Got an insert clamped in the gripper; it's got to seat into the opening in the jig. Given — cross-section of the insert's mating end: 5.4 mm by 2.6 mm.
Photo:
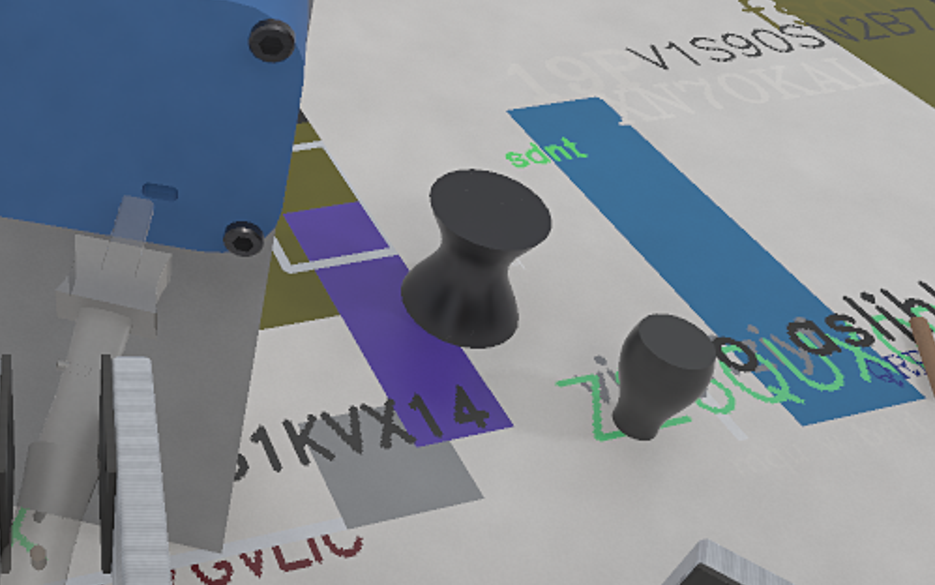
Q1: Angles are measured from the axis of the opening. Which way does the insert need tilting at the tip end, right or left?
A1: Left
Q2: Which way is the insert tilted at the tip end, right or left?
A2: Right
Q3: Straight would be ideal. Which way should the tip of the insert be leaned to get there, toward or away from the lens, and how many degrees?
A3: Away from the lens, 8°
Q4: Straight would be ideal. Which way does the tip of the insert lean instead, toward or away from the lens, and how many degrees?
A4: Toward the lens, 8°
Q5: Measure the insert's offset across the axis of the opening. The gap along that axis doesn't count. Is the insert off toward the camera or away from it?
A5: toward
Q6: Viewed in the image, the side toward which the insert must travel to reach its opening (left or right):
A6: Right
